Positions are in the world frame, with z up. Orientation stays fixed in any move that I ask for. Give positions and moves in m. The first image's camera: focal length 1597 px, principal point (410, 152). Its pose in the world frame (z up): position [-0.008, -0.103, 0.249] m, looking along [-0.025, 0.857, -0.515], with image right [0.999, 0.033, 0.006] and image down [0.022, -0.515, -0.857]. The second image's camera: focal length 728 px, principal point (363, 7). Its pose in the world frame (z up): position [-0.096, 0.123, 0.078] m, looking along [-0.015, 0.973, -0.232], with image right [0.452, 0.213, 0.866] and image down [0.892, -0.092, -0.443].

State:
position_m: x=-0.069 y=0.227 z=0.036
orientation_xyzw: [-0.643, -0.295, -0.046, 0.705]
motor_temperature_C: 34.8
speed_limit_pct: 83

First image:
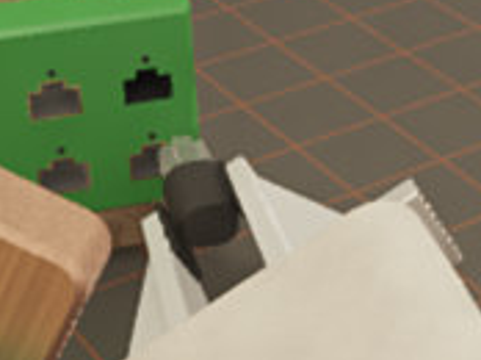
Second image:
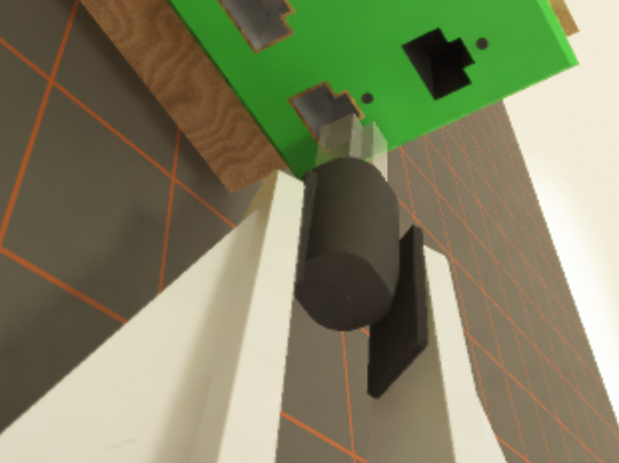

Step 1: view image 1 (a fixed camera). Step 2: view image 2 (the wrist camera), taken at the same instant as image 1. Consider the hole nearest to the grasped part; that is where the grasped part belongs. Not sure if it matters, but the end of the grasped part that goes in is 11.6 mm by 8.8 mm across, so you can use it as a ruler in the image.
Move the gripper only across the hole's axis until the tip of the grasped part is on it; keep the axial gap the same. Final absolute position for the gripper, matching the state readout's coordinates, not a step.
x=-0.076 y=0.225 z=0.034
